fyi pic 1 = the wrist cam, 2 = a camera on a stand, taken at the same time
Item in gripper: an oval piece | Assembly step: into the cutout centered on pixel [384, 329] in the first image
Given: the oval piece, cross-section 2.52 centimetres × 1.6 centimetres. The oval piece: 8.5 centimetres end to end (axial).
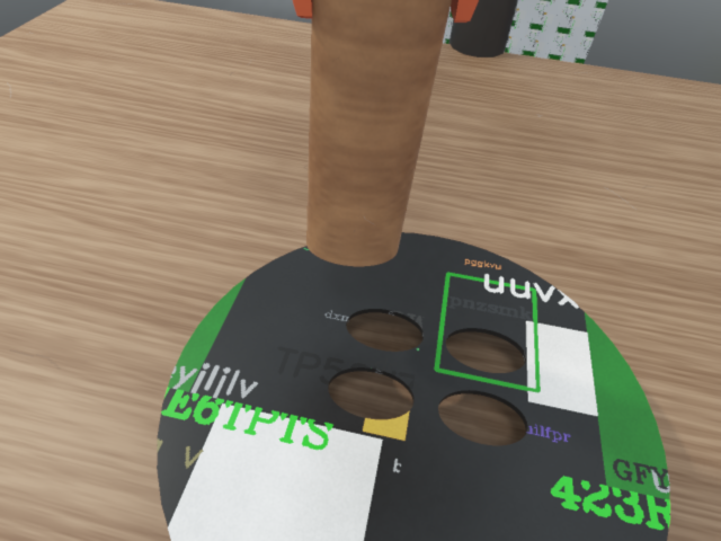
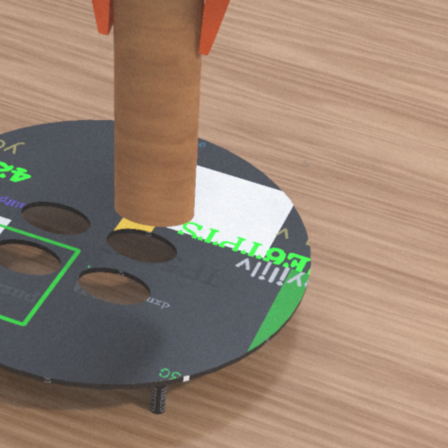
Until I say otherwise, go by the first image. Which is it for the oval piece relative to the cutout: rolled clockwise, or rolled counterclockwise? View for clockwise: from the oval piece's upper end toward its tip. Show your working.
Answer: Across its tip, its midline runs from [307, 241] to [397, 248]
Matched to the cutout, that would run from [308, 235] to [396, 254]
So it's rolled about 11° counterclockwise
So: counterclockwise
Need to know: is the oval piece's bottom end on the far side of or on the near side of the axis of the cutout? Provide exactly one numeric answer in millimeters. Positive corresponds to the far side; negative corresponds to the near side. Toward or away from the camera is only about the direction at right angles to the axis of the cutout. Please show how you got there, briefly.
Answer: The first image: tip at [352, 244], cutout at [384, 329]
The second image: tip at [154, 210], cutout at [114, 285]
Let g be the gap along the axis, d the offset away from the first image's camera, and s the offset to the right in the first image
s ≈ -12.2 mm
In the first image it looks 21.4 mm out along the axis: 0.59 g + 0.8 d + 0.05 s = 21.4
In the second image it looks 24.1 mm out along the axis: 0.75 g - 0.64 d + 0.18 s = 24.1
Solving: g = 35.9 mm, d = 1.0 mm
So: 1.0
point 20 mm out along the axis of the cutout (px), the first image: [390, 289]
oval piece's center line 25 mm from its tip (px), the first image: [361, 170]
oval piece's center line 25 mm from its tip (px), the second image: [155, 143]
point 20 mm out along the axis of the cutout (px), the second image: [116, 239]
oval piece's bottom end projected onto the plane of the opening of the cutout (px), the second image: [148, 295]
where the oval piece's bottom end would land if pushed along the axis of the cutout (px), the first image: [347, 323]
